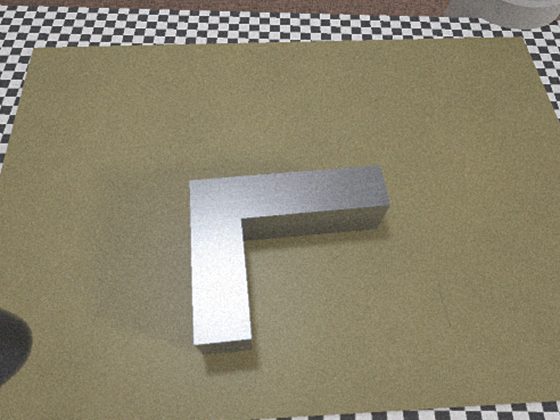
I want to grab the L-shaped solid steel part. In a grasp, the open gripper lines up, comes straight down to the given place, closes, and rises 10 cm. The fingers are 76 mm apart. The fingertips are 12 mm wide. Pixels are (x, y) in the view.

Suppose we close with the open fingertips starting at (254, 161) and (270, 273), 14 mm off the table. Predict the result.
It's held firmly, and lifts cleanly.
